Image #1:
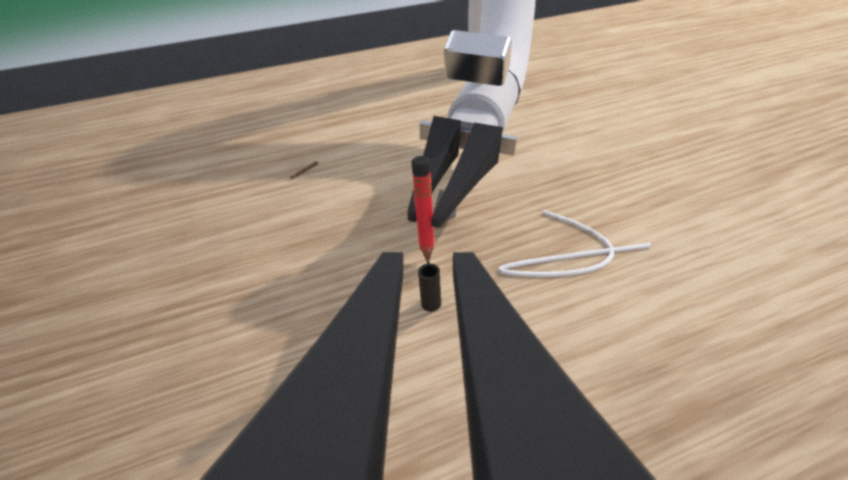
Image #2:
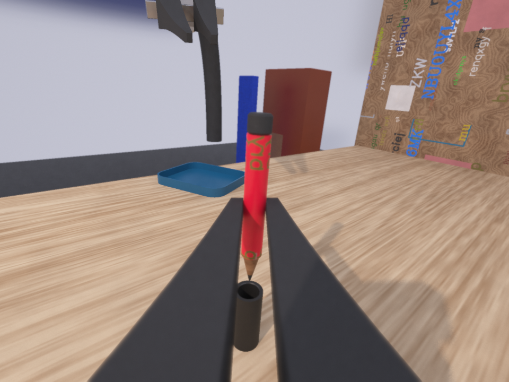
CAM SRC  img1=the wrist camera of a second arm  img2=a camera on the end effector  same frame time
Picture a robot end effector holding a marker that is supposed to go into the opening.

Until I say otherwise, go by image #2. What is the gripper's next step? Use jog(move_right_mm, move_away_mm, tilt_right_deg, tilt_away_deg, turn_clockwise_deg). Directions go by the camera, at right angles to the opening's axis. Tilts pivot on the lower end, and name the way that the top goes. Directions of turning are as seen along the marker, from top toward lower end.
jog(-0.2, 0.1, 0, 0, 0)
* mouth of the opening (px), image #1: [428, 271]
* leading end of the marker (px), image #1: [428, 263]
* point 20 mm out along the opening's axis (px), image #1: [427, 252]
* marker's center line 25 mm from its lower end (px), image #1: [426, 239]
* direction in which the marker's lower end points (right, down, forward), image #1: [0.05, 0.73, 0.68]
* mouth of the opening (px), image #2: [248, 290]
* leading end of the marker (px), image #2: [249, 279]
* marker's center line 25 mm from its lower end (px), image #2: [252, 242]
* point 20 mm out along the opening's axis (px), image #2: [250, 262]
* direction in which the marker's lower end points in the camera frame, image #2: [-0.06, 0.93, 0.36]
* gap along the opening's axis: 8 mm
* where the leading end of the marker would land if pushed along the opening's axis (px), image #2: [248, 290]
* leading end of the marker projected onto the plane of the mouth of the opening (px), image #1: [428, 270]
